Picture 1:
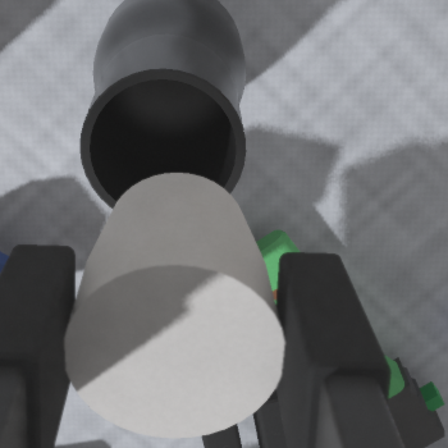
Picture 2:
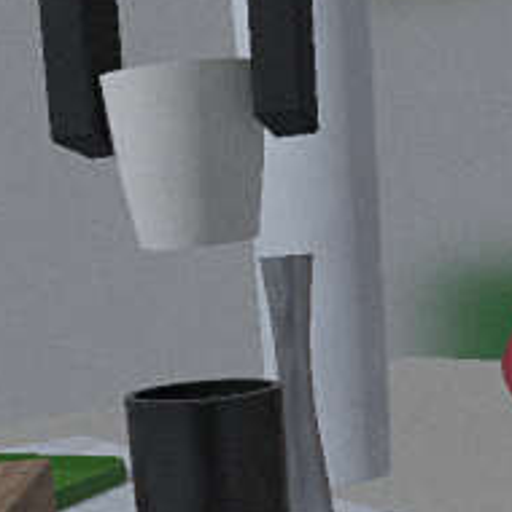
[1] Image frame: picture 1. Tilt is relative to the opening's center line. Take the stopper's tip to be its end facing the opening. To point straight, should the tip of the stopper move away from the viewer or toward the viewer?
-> away

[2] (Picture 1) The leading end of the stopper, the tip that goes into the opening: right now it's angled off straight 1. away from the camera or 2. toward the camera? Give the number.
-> 2

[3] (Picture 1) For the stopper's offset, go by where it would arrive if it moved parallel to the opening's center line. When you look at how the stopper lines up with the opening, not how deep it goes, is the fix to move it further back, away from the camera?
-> No

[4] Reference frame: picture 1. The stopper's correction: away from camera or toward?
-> Toward the camera.

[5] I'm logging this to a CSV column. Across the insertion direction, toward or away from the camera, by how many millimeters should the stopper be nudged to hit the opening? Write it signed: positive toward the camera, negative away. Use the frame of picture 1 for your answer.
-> 3.9

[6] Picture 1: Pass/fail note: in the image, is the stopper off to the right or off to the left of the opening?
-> Off to the right

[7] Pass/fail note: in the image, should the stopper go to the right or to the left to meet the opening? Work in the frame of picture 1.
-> To the left

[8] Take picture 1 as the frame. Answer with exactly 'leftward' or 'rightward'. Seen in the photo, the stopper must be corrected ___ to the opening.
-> leftward
